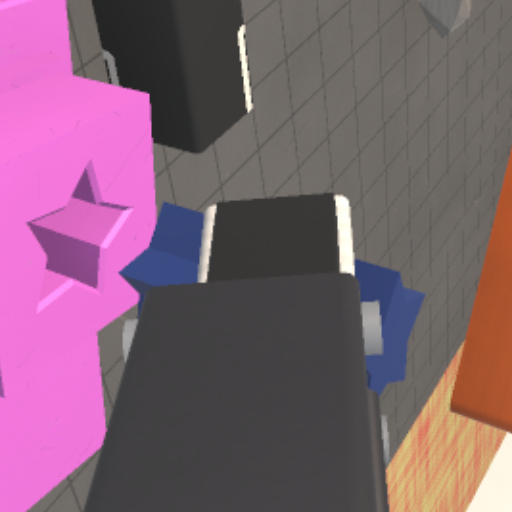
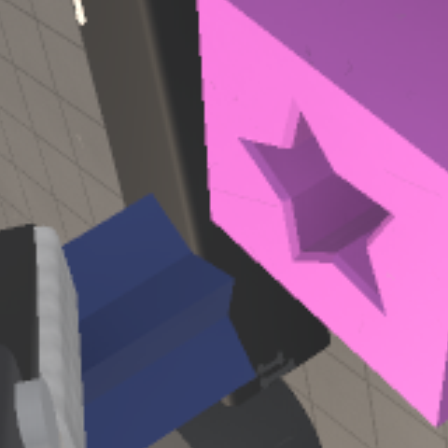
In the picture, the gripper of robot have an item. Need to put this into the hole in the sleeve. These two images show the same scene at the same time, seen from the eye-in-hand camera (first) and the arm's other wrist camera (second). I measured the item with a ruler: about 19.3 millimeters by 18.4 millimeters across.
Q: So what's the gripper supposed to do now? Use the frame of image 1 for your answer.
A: Turn the item 13 degrees clockwise, as seen from its back end. Then guide it straight in.
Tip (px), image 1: (163, 268)
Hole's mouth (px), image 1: (79, 240)
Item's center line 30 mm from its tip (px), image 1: (353, 332)
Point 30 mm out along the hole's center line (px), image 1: (252, 298)
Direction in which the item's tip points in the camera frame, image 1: [-0.86, -0.25, 0.44]
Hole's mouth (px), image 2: (318, 206)
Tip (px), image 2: (191, 287)
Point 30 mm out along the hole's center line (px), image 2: (60, 367)
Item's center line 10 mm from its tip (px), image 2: (104, 342)
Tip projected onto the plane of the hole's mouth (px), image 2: (319, 207)
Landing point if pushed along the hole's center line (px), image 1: (79, 240)

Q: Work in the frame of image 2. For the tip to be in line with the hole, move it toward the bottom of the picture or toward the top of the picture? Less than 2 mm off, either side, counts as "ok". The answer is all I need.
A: ok
